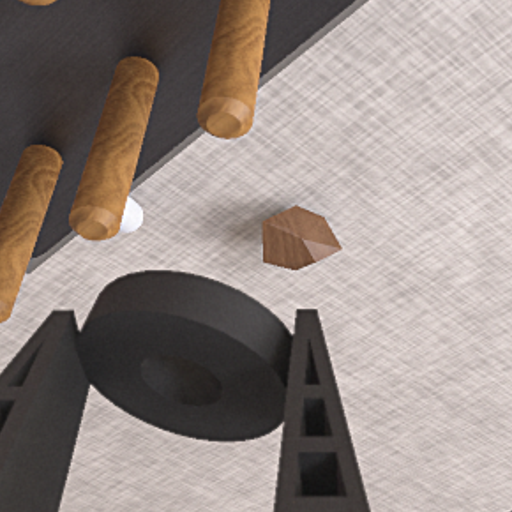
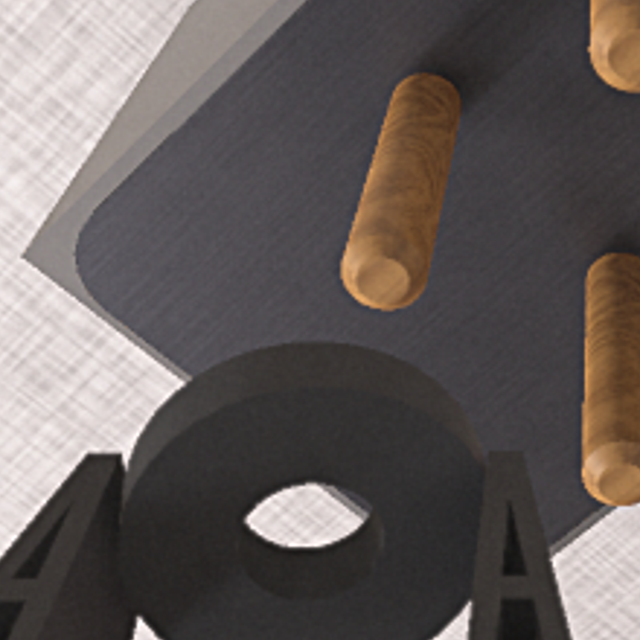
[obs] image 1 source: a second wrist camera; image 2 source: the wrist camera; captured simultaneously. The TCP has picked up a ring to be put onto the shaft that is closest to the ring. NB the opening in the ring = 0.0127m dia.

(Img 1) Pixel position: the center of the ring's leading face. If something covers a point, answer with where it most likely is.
(198, 339)
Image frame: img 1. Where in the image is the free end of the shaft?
(223, 125)
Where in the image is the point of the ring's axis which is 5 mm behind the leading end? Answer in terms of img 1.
(187, 366)
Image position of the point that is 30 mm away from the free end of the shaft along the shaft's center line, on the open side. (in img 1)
(202, 247)
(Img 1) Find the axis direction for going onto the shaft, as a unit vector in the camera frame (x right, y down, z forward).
[0.00, -0.69, 0.72]
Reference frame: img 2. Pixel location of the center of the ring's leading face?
(308, 492)
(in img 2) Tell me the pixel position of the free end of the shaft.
(382, 280)
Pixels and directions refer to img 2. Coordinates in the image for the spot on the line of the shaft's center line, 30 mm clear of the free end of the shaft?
(345, 427)
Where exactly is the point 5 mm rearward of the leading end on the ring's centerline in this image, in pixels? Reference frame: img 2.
(310, 525)
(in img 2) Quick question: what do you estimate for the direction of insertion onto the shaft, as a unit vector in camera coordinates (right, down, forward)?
[-0.01, -0.47, 0.88]
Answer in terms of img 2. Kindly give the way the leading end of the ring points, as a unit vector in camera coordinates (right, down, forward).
[-0.21, -0.45, 0.87]
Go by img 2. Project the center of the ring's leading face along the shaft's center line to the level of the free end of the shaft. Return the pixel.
(372, 253)
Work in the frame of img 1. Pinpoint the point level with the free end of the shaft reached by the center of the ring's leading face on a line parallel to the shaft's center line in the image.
(230, 140)
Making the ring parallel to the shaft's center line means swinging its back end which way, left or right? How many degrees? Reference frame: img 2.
Left, 11.0°
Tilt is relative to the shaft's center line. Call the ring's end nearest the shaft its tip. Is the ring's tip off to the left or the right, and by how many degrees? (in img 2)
The left, 11.0°
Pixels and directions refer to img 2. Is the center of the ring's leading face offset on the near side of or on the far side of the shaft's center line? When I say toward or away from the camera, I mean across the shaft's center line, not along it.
Near side
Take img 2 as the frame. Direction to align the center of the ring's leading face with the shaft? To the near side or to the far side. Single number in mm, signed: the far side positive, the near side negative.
3
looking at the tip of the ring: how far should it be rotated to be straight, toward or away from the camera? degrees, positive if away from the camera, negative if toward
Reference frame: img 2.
-3.8°
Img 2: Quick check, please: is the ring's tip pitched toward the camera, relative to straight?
No
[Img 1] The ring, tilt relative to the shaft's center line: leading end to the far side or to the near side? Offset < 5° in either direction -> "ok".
ok
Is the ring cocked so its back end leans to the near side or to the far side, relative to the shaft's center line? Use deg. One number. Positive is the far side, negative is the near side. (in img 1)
3.1
